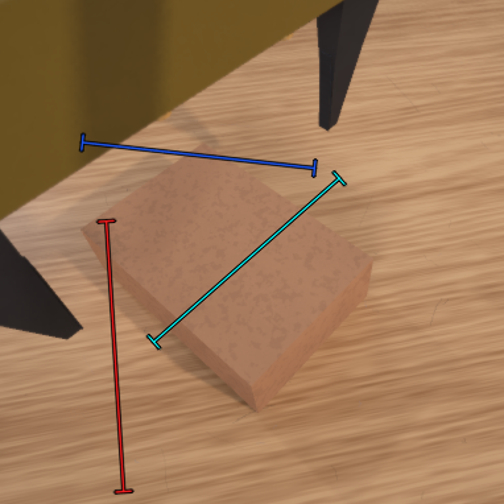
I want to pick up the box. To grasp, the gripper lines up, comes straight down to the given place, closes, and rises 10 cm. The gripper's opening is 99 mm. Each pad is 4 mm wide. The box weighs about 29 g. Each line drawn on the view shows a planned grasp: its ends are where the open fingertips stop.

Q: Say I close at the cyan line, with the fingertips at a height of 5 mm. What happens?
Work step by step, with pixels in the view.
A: Open fingertips: (153, 341) and (339, 178)
Way in: clear.
The fingers overlap it by 20 mm from their tips.
Width at the pads: 56 mm
Once gripped, the pads press on it head-on.
Weight: about 29 g
Center of mass: (227, 263), 1 mm horizontally from the middle of where it's gripped
The pads can hold that.
Answer: It's held firmly, and lifts cleanly.
